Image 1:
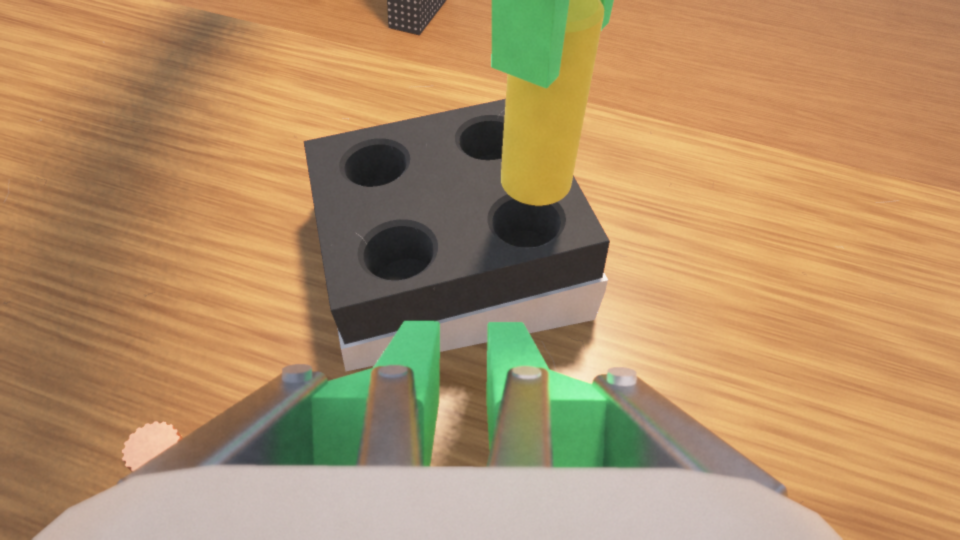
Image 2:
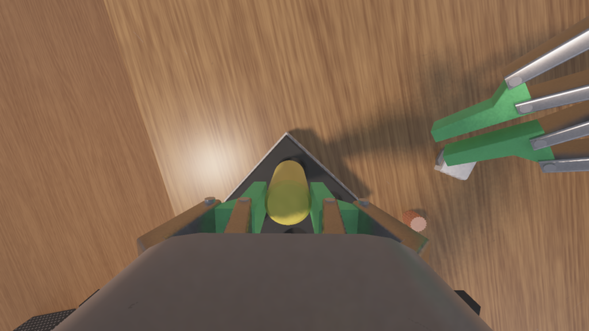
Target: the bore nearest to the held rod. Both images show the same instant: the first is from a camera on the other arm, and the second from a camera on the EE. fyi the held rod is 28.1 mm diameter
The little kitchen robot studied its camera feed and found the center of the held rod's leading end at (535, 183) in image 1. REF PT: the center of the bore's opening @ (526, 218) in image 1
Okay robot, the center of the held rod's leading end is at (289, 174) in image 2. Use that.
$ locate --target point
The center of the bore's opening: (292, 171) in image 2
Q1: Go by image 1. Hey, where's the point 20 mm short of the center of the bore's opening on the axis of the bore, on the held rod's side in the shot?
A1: (527, 183)

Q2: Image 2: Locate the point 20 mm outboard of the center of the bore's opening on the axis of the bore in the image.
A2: (293, 177)

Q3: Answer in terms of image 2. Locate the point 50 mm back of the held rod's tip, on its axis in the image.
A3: (288, 190)

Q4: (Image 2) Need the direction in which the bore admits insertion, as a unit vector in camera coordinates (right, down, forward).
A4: [-0.04, -0.22, 0.97]

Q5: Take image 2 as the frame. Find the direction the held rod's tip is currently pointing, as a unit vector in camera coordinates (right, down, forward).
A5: [-0.01, -0.17, 0.98]

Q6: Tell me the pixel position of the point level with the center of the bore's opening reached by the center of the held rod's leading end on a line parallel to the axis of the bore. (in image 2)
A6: (289, 170)

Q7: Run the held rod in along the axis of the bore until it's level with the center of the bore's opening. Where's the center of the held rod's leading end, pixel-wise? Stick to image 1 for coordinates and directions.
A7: (534, 214)

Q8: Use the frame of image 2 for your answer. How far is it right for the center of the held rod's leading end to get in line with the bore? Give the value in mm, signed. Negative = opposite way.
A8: 3

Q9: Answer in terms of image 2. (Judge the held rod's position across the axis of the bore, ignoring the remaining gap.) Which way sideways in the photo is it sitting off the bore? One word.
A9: left

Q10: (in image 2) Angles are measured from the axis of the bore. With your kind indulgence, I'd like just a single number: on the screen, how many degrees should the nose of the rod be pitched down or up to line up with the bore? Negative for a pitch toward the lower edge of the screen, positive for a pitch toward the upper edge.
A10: +3°

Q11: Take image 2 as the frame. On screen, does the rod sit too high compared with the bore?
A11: Yes

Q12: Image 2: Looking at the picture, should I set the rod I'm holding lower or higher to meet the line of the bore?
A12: lower

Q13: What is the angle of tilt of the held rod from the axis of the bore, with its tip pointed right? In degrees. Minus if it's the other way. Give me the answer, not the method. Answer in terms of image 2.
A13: 2

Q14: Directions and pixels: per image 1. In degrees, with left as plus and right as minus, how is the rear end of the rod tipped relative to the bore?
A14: -3°
